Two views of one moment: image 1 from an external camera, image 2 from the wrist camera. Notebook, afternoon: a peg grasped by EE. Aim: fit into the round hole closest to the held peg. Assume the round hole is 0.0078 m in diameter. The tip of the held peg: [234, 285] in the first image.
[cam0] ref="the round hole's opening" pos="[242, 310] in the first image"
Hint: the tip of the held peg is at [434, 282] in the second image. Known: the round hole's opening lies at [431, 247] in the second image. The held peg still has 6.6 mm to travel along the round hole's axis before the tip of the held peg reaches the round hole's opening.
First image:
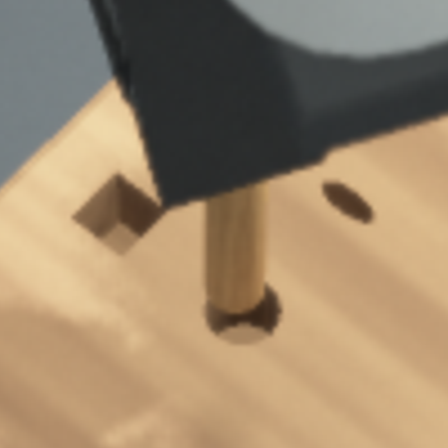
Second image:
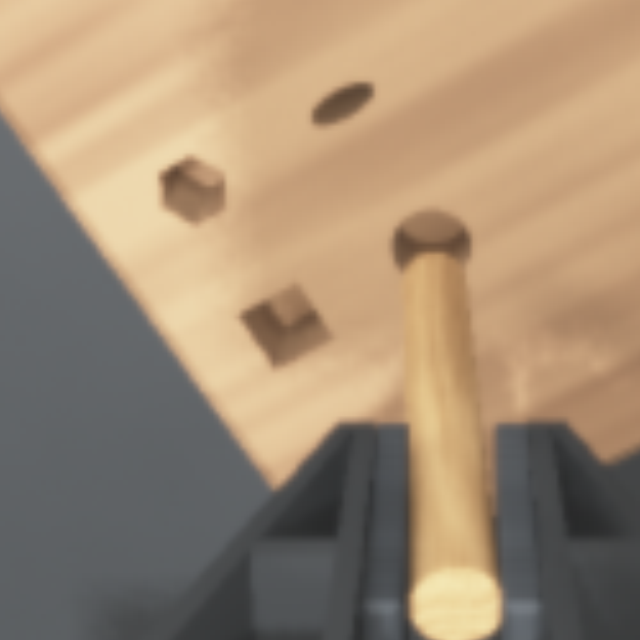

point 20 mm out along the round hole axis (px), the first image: [241, 215]
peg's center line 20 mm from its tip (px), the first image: [236, 194]
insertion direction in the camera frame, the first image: [-0.02, 0.57, 0.82]
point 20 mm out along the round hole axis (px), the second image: [429, 333]
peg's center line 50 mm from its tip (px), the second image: [454, 569]
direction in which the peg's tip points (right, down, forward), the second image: [-0.04, -0.48, 0.88]
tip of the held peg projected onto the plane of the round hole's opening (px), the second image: [435, 255]
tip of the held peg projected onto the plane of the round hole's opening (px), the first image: [235, 315]
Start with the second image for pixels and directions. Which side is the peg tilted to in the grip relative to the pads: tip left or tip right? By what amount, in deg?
left, 2 degrees
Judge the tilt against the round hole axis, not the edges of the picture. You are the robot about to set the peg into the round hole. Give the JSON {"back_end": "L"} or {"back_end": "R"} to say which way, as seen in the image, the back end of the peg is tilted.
{"back_end": "R"}
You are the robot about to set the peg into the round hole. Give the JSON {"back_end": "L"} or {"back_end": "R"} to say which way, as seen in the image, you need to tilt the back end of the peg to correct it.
{"back_end": "L"}
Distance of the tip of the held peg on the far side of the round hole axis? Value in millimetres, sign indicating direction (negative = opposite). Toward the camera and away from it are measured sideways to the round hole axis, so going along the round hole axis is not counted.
1
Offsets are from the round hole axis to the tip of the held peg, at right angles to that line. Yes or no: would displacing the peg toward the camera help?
Yes
